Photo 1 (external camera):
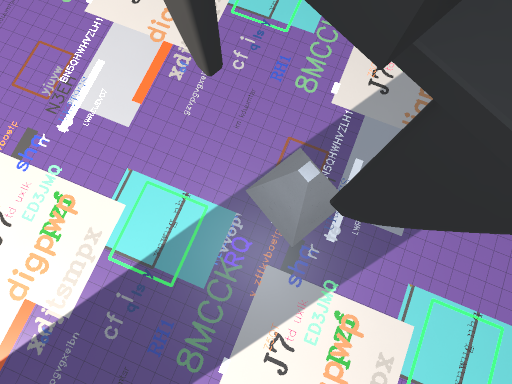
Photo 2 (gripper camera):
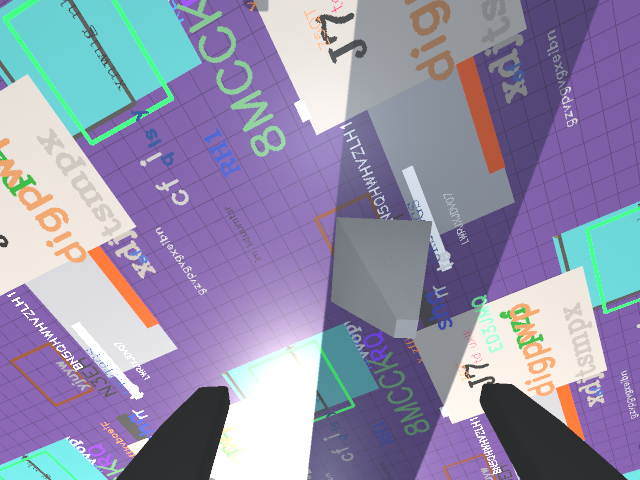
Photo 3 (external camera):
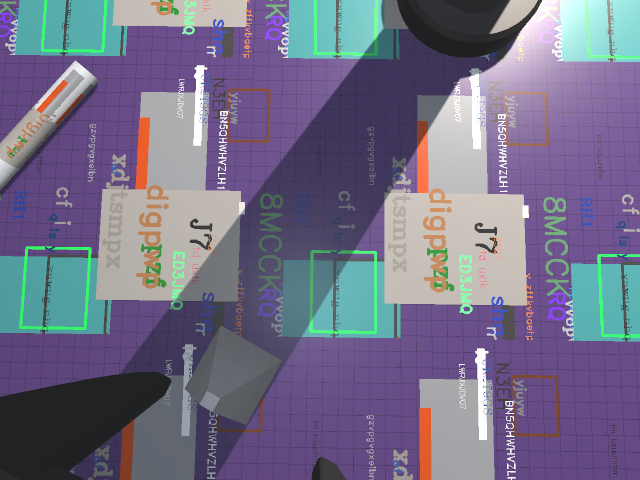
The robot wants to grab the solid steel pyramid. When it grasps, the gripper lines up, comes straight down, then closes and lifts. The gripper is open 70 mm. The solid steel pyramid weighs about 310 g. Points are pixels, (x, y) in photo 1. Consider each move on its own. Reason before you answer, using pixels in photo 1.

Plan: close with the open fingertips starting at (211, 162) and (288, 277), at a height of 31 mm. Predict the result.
Way in: clear.
Between the pads: nothing. They close 17 mm to the side of it.
Answer: The fingers miss it, and close on air.

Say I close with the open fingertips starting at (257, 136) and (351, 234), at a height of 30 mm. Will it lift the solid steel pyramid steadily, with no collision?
Way in: clear.
The fingers overlap it by 23 mm from their tips.
Width at the pads: 22 mm
Once gripped, the pads press on it about 20° from head-on.
Weight: about 310 g
Center of mass: (299, 190), 0 mm horizontally from the middle of where it's gripped
The pads can hold that.
Answer: Yes.

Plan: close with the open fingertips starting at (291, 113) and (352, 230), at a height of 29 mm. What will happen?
Way in: clear.
The fingers overlap it by 14 mm from their tips.
They meet a corner or a slope.
That's too steep for friction to hold.
Answer: It slips out as the fingers close.
